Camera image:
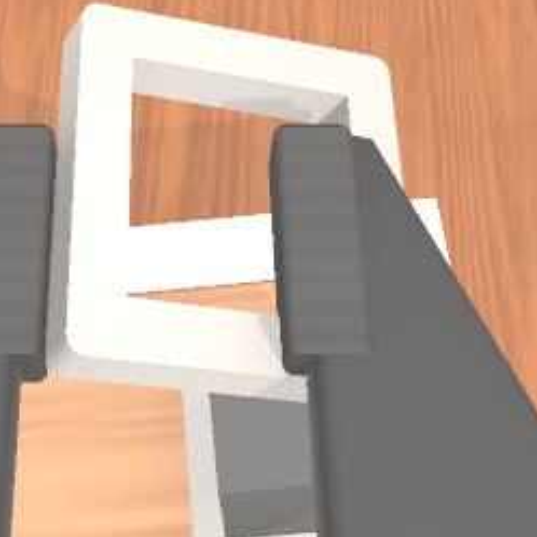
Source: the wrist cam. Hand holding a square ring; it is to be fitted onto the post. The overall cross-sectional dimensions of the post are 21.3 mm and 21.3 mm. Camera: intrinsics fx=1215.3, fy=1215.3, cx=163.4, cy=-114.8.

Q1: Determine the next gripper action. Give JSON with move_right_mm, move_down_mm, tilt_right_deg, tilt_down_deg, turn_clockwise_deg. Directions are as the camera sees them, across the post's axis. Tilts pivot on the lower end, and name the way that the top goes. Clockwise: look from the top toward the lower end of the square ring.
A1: {"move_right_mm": 7.4, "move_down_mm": 1.3, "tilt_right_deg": -24, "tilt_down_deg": 1, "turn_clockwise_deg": -5}
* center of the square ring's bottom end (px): [218, 214]
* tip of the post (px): [288, 400]
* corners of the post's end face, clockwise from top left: [203, 327], [353, 313], [380, 478], [218, 493]
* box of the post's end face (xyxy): [203, 313, 380, 493]
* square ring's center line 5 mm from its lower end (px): [239, 194]
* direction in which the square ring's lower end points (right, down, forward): [-0.34, 0.56, 0.75]
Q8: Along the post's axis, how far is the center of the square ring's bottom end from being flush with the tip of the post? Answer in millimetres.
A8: Unclear from nearly end-on: about 53 to 72 mm. A side view would settle it.
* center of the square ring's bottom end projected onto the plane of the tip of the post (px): [233, 390]
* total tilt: 24°
